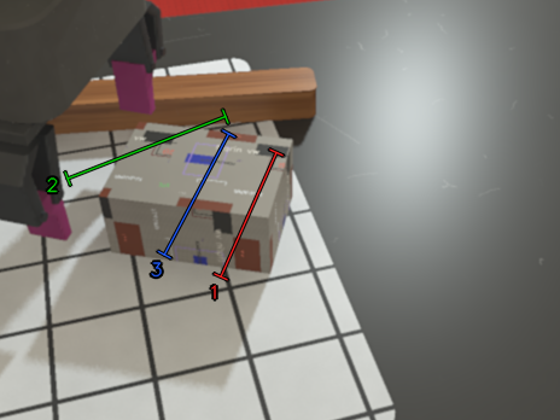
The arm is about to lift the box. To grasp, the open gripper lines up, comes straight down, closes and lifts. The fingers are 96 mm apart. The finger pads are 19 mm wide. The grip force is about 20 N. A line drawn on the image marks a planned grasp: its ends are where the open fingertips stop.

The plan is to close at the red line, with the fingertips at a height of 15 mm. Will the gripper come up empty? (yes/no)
no
